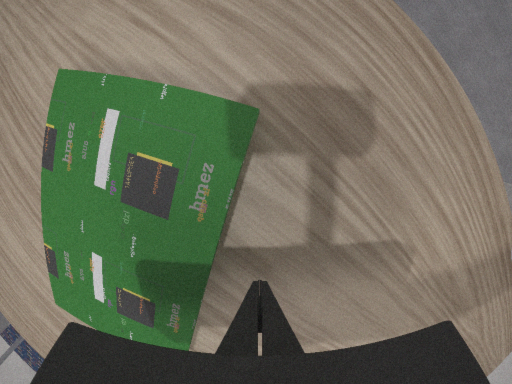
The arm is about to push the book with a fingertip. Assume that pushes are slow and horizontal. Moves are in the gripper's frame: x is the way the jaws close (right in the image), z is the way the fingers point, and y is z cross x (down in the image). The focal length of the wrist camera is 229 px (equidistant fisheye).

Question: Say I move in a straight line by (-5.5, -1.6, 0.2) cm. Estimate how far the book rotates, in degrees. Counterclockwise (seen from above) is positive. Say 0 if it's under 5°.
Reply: 0

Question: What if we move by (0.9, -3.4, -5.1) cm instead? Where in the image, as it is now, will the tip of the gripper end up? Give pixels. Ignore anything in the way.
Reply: (291, 328)

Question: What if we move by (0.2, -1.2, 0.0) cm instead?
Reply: (264, 275)
